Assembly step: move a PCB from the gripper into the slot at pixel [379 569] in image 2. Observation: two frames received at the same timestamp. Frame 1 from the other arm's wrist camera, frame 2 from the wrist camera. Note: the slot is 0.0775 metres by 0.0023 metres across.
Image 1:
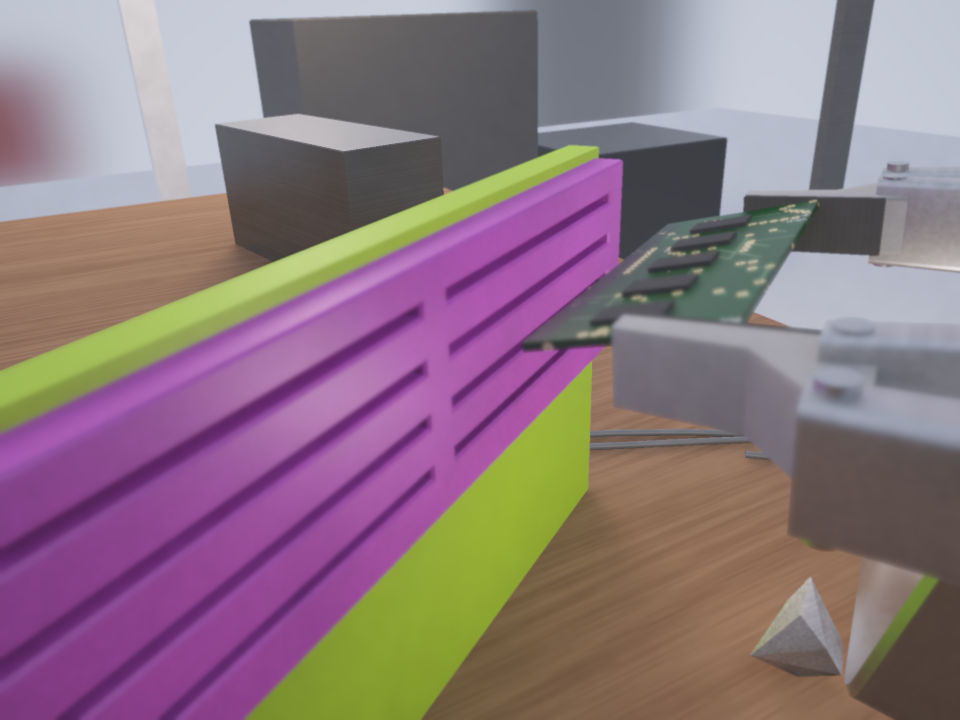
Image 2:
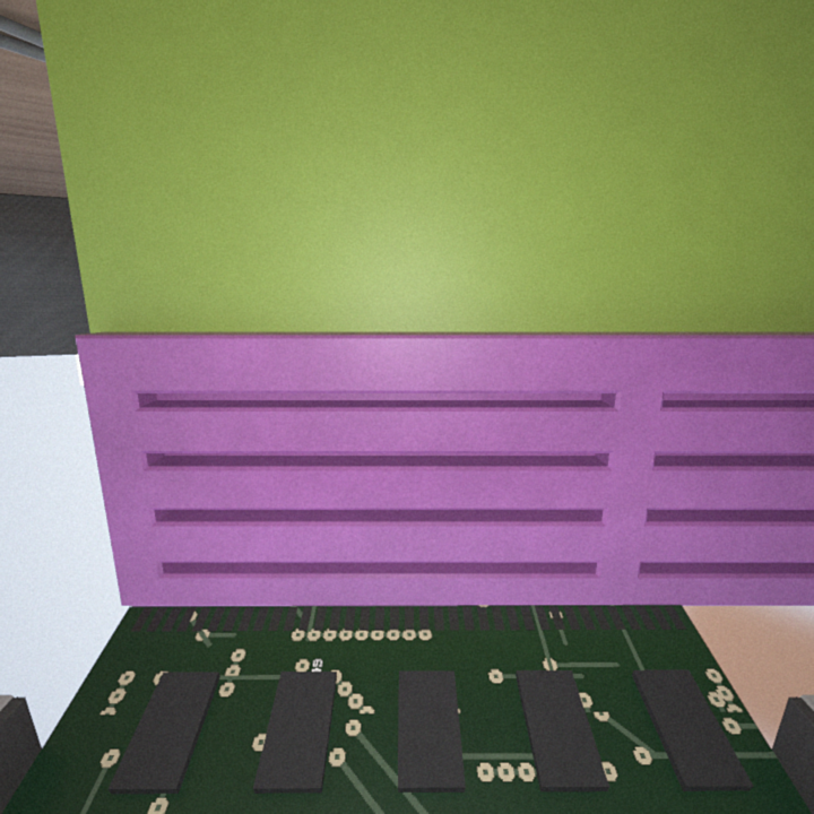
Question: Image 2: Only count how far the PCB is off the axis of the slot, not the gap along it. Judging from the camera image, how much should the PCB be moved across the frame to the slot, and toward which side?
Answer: 5 mm toward the left

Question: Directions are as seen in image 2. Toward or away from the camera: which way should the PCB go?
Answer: Away from the camera

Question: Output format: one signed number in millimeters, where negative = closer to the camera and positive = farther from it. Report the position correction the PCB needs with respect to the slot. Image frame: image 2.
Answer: 5

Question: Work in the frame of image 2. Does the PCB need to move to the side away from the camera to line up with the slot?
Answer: Yes

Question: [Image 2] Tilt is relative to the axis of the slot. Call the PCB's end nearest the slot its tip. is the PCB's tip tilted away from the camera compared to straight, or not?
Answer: no
